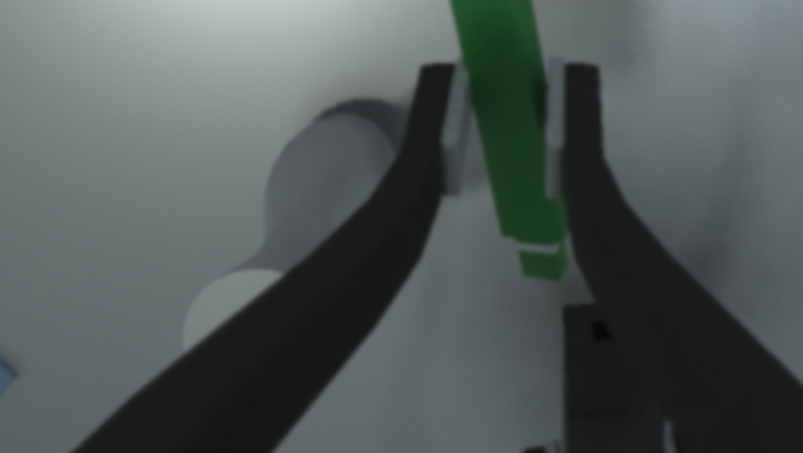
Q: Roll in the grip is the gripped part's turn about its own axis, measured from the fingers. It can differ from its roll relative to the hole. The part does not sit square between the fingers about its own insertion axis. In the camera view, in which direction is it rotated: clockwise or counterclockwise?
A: Clockwise
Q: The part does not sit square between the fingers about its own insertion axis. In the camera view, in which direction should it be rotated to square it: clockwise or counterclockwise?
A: Counterclockwise
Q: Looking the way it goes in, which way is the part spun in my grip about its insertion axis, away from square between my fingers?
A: Clockwise
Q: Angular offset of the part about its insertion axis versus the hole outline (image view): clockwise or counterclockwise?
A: clockwise
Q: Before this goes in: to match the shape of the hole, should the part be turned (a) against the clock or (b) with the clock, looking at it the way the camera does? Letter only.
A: a
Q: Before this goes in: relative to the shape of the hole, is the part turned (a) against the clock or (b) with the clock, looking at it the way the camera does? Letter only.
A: b
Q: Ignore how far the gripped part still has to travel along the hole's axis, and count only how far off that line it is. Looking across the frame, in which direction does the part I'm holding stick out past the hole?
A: To the left.
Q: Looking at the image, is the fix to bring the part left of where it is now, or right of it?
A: The fix is to bring it right.
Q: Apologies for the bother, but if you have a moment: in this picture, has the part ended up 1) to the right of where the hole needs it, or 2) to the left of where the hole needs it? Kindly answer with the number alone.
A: 2
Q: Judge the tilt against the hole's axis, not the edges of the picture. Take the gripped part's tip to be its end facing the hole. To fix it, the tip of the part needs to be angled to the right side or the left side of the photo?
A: It needs to be angled to the left side.
